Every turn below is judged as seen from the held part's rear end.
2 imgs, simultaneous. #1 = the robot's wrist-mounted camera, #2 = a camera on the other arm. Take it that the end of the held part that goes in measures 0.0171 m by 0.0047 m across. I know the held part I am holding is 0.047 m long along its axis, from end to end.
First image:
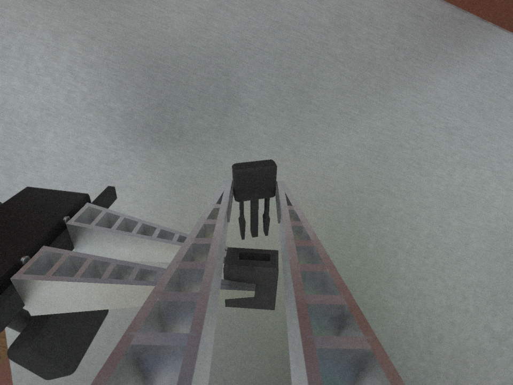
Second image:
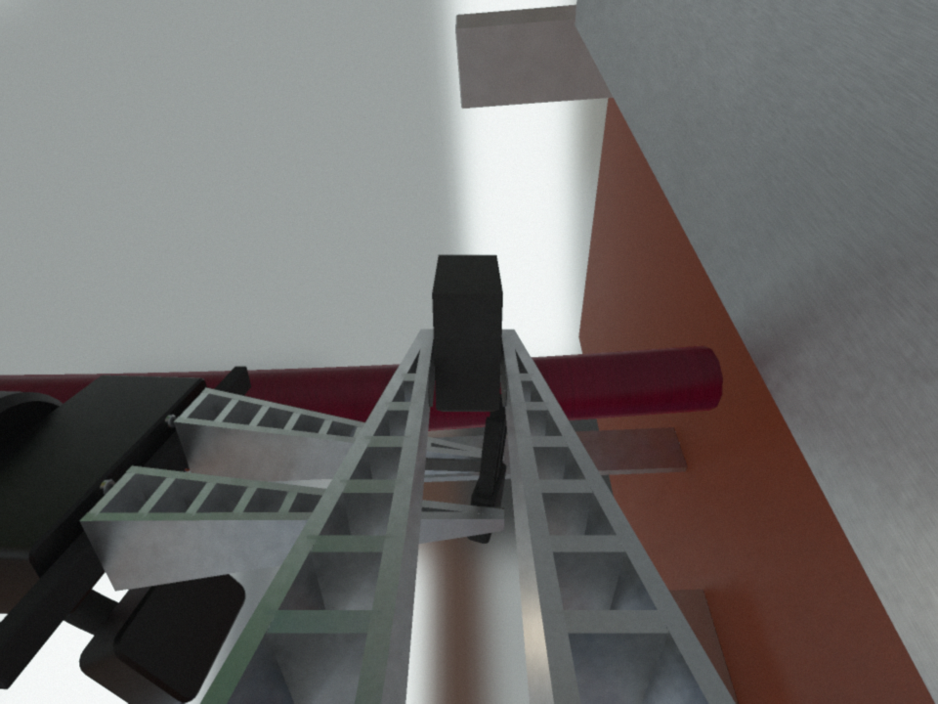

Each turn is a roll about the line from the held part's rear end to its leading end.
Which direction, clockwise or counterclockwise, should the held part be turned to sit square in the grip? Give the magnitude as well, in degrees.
13 degrees clockwise
